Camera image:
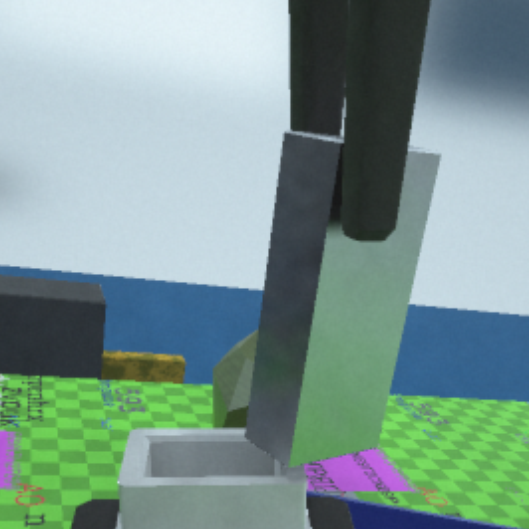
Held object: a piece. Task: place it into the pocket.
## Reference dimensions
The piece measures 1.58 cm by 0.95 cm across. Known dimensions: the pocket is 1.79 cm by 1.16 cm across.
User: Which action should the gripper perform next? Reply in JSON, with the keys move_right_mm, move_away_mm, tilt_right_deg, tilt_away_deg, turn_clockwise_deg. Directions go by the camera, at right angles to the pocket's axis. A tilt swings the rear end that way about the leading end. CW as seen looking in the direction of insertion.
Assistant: {"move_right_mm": -13.3, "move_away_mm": -0.3, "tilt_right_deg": -6, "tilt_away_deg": 0, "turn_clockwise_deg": 33}
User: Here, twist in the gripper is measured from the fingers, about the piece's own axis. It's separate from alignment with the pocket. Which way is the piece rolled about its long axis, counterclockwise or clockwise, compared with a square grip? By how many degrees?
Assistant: 22.7° counterclockwise
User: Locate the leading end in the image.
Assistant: (311, 444)
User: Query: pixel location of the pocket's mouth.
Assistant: (213, 454)
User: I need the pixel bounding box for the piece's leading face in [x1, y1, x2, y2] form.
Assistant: [244, 422, 377, 469]
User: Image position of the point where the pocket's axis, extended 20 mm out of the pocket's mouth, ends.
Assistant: (211, 309)
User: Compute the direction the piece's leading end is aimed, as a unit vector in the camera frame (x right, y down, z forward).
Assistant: [-0.13, 0.89, 0.44]
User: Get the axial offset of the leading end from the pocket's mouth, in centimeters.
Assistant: 0.2
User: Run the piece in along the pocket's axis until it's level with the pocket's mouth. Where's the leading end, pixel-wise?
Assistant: (311, 456)
